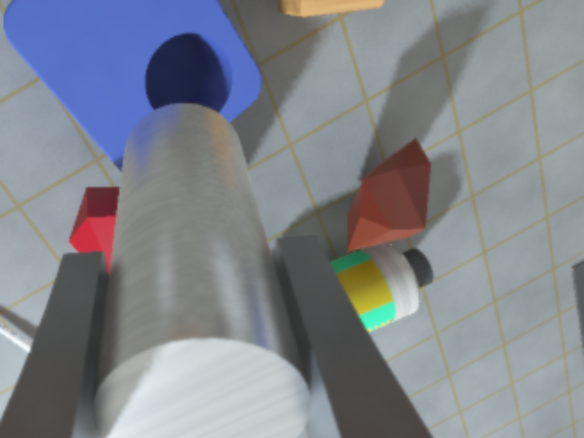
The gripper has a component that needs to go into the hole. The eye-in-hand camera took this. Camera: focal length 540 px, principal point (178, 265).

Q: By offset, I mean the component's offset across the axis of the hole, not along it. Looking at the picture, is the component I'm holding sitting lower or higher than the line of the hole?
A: lower

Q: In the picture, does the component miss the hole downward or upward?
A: It misses downward in the picture.

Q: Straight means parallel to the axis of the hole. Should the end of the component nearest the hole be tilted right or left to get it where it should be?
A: left

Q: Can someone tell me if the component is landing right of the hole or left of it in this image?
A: It's landing left of it.

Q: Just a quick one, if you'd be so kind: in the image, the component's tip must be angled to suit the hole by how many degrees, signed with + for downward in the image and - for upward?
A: +9°

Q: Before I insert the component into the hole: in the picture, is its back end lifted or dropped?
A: Dropped
